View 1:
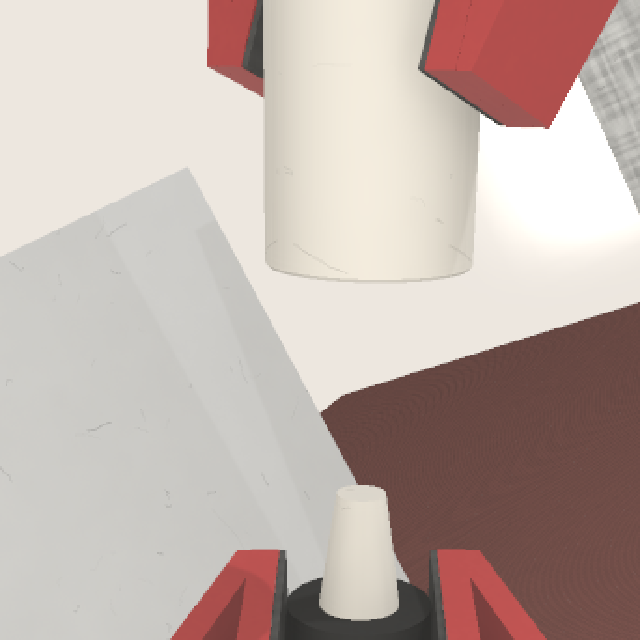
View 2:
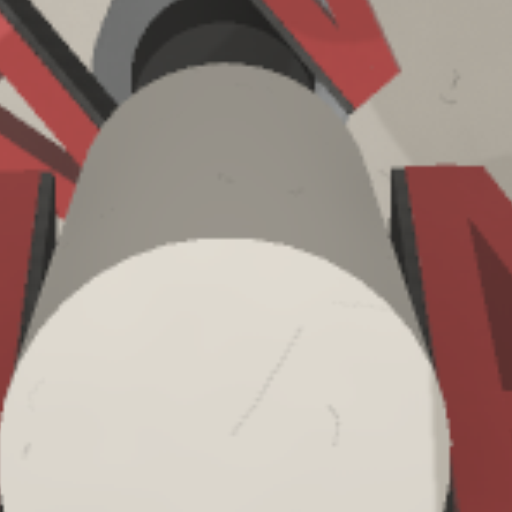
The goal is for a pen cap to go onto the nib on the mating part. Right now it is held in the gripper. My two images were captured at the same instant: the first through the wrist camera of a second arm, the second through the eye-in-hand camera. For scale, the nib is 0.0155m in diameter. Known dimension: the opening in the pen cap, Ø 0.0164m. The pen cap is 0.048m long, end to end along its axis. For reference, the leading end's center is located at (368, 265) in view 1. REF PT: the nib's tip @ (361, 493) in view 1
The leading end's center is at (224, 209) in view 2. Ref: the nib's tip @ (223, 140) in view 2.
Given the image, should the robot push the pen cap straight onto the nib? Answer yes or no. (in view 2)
Yes. It's lined up and straight, so push it straight on.
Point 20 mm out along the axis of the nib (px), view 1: (365, 279)
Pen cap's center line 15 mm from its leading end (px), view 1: (372, 87)
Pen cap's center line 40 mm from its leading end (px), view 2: (224, 401)
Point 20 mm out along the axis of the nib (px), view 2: (224, 199)
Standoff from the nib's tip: 21 mm
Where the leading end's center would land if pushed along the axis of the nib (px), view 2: (224, 145)
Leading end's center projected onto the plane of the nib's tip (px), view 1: (364, 492)
